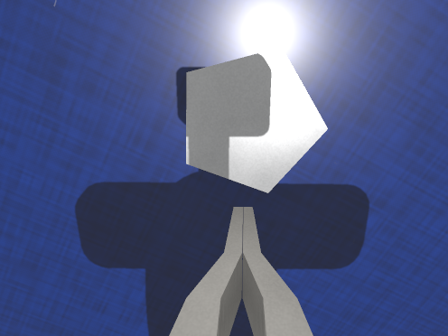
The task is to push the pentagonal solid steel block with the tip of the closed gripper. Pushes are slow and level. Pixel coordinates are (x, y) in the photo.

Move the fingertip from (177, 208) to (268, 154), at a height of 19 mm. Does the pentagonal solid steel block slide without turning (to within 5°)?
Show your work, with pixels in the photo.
In the photo, it goes mostly right.
The center of mass is at (249, 114).
The push's line passes below the center of mass.
Pushing right, below the center of mass, turns it counterclockwise.
Answer: No.
